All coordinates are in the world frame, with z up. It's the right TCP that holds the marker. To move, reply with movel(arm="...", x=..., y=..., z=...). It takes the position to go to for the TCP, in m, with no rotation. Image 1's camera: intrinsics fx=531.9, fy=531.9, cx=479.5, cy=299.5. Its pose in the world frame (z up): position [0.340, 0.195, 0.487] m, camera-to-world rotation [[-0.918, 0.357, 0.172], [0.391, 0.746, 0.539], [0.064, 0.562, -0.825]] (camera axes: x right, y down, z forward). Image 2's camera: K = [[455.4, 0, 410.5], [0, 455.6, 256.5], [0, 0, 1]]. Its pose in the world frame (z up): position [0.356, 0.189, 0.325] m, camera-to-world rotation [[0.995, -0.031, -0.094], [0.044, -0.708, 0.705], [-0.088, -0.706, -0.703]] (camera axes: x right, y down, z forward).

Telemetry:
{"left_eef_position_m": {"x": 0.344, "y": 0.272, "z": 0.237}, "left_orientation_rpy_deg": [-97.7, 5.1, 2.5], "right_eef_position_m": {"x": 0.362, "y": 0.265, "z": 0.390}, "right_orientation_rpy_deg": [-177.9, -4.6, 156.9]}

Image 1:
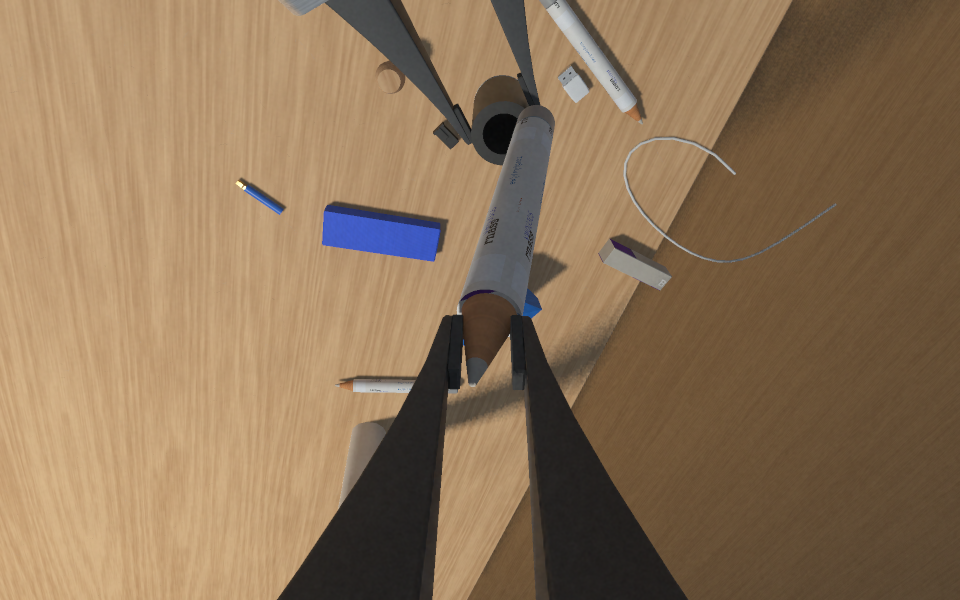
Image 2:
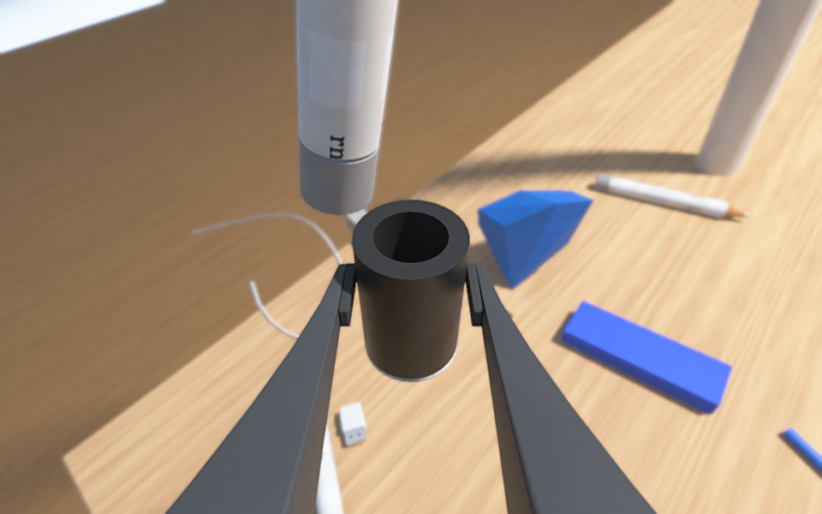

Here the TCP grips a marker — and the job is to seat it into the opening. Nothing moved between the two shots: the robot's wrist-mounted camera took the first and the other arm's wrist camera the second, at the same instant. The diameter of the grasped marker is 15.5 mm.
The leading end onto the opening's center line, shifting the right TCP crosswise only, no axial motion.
movel(arm="right", x=0.378, y=0.269, z=0.389)
